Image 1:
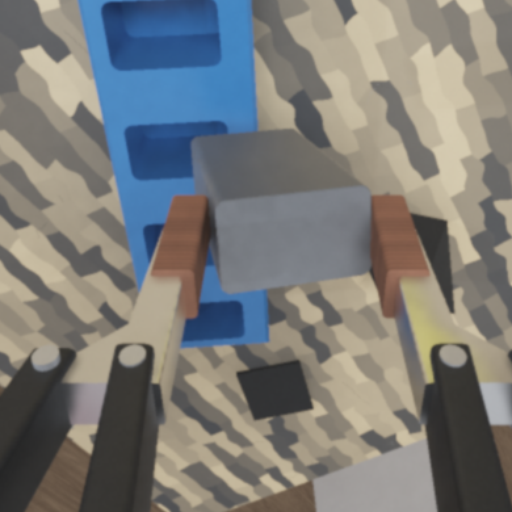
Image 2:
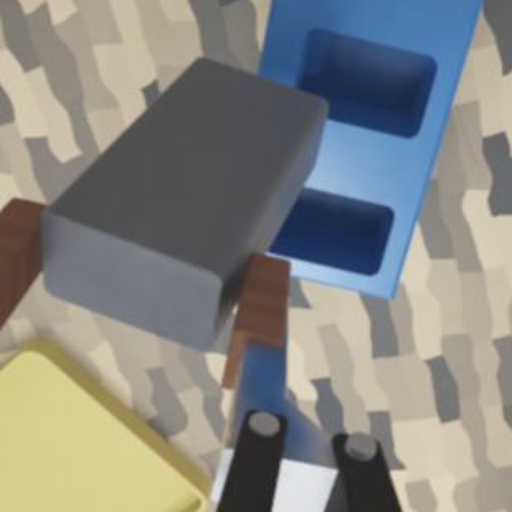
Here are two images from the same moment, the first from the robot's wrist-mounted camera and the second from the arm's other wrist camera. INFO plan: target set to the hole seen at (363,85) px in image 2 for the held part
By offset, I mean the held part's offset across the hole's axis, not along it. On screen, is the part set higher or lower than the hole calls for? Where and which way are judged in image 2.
lower
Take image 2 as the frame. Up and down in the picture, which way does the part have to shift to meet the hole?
Up
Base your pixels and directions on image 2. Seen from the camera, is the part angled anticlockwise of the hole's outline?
No
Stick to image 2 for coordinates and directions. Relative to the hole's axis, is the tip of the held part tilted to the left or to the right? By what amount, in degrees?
Right, 13°
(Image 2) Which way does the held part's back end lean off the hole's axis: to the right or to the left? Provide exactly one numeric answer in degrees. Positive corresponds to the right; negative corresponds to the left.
-13
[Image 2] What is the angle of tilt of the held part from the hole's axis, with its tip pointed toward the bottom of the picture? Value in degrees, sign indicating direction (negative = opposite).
-15
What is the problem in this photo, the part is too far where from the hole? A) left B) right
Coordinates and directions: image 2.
A
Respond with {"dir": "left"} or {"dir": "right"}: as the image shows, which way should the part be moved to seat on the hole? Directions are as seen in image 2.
{"dir": "right"}
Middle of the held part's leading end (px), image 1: (246, 164)
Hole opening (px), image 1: (178, 151)
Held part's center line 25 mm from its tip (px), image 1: (260, 184)
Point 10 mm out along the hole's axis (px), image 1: (176, 164)
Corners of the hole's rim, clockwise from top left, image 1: (122, 125), (227, 120), (231, 175), (133, 181)
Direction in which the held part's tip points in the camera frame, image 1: [-0.22, -0.23, 0.95]
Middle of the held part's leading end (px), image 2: (256, 114)
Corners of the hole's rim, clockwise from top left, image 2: (307, 25), (440, 58), (417, 141), (289, 110)
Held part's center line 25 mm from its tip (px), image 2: (220, 162)
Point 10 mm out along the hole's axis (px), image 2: (363, 92)
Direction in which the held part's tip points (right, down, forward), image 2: [0.28, -0.60, 0.75]
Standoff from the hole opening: 27 mm
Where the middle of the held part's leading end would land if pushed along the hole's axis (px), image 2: (269, 93)
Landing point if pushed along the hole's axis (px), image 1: (245, 127)
